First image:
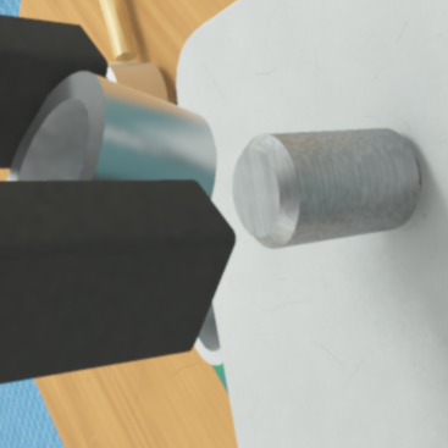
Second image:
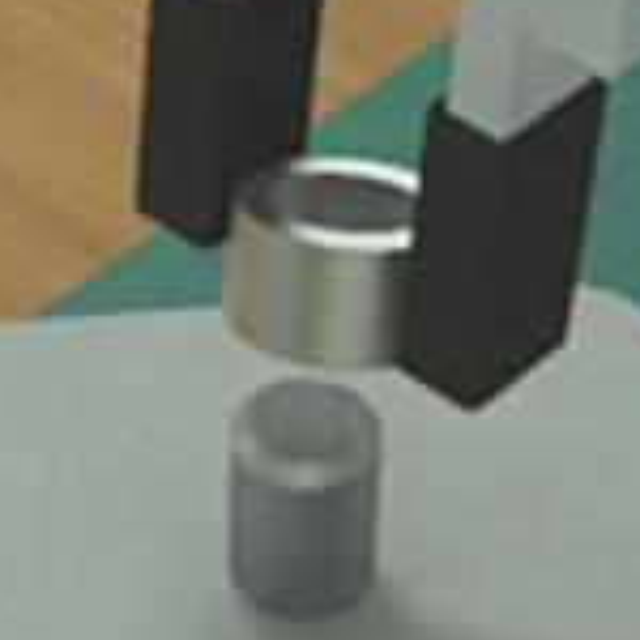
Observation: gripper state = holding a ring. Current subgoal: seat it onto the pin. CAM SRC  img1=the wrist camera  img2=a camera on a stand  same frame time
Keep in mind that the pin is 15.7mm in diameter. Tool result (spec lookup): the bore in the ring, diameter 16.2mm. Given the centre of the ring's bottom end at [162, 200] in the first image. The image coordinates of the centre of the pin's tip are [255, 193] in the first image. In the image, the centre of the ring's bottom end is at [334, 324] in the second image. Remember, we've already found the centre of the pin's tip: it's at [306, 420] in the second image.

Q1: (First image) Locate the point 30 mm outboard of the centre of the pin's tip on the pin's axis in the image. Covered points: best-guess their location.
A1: [4, 219]

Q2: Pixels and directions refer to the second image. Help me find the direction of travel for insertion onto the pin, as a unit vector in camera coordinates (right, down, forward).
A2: [0.00, 0.71, 0.71]

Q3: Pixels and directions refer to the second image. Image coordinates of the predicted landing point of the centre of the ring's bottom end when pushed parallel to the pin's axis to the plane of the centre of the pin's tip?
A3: [331, 419]

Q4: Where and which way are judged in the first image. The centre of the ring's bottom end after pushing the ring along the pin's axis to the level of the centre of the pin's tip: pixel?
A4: [264, 189]

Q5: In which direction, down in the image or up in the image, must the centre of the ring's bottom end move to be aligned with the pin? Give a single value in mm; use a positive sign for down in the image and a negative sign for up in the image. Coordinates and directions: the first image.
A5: +0.3

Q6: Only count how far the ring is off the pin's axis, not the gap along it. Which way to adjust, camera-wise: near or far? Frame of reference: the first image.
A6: Far.

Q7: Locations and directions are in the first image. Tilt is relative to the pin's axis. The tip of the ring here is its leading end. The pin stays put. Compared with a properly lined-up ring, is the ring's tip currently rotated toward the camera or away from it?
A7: The tip is rotated 5° away from the camera.

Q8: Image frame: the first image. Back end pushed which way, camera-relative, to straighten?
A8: Away from the camera.

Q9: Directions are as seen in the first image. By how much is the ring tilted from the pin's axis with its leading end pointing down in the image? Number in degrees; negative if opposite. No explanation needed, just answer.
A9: +21

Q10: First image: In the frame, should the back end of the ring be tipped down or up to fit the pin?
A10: down

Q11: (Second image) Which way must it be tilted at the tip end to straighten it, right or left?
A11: right
